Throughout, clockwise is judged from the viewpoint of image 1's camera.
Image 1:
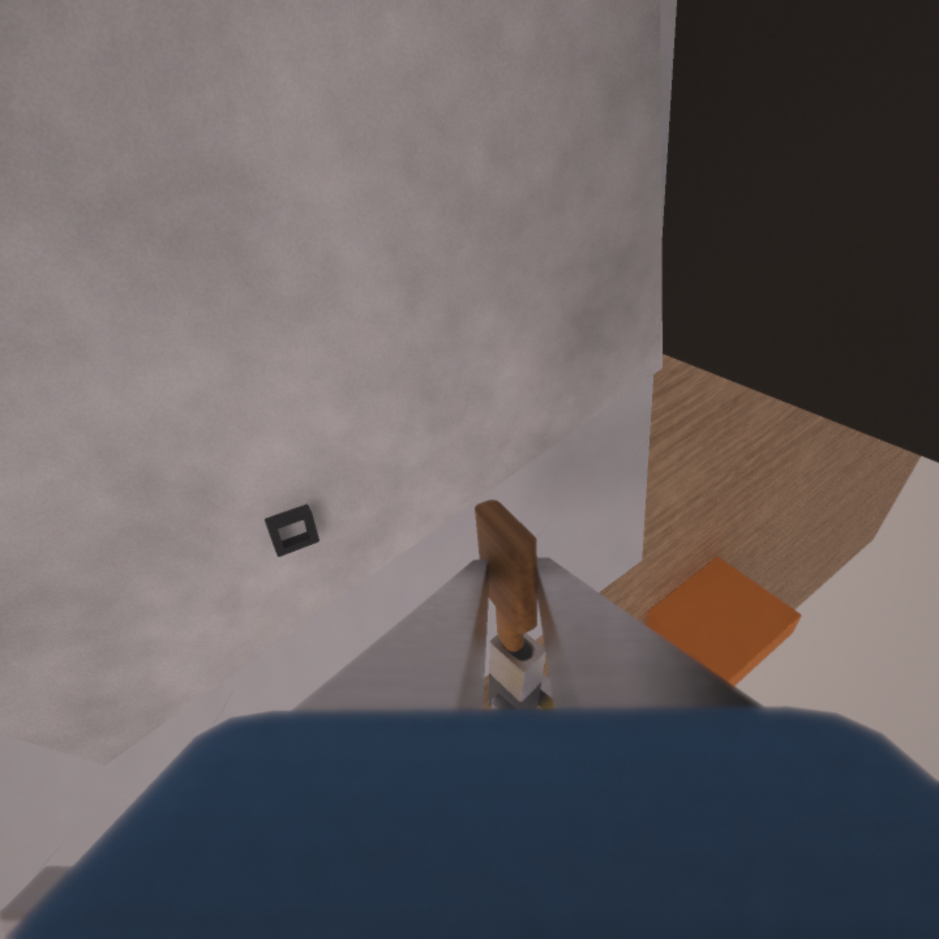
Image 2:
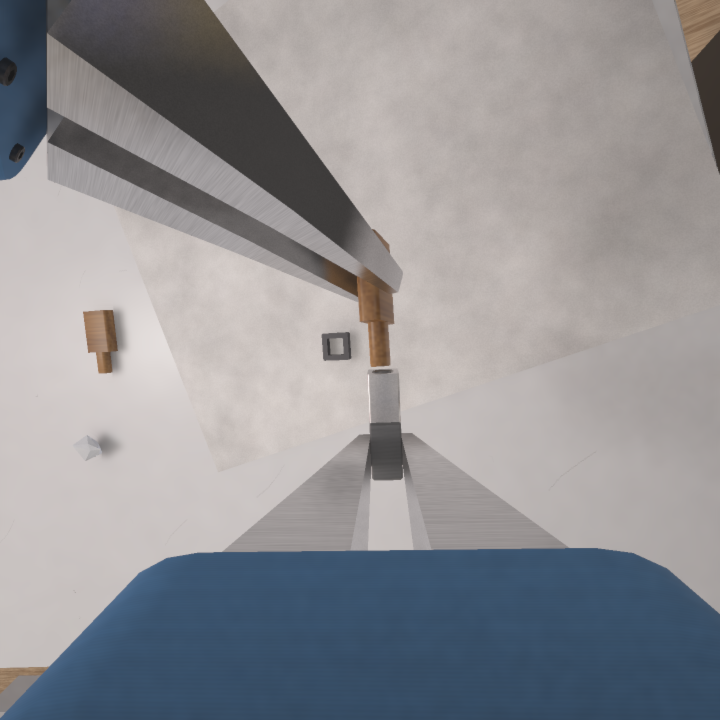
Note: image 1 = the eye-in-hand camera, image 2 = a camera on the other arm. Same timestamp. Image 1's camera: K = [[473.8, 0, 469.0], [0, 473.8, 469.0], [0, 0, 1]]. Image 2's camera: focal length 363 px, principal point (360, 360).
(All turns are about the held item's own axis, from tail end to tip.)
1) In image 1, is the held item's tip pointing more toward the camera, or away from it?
away

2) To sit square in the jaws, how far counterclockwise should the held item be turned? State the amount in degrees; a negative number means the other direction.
-29

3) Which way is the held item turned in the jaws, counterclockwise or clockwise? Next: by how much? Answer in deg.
counterclockwise, 29 deg
